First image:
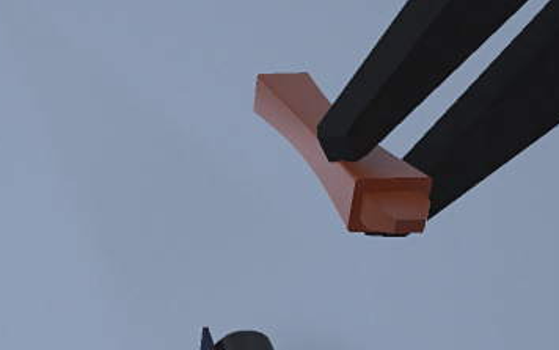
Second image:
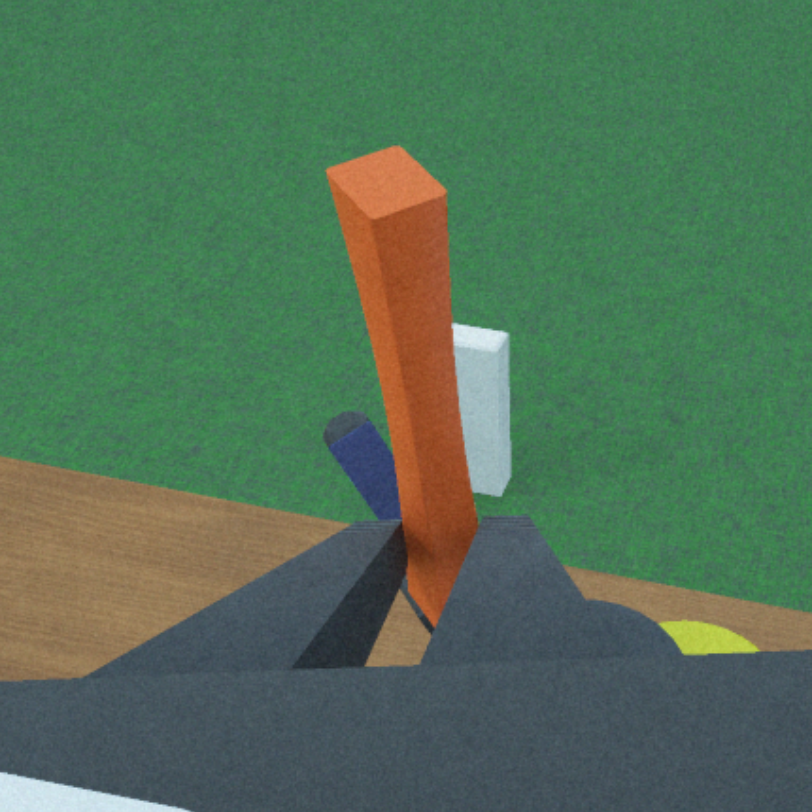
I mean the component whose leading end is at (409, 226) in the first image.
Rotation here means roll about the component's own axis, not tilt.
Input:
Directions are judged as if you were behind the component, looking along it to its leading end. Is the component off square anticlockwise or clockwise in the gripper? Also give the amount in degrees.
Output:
anticlockwise, 31 deg
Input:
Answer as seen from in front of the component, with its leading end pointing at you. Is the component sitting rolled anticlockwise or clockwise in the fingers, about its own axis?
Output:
clockwise
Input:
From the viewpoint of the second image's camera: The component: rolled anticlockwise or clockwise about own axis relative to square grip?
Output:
anticlockwise
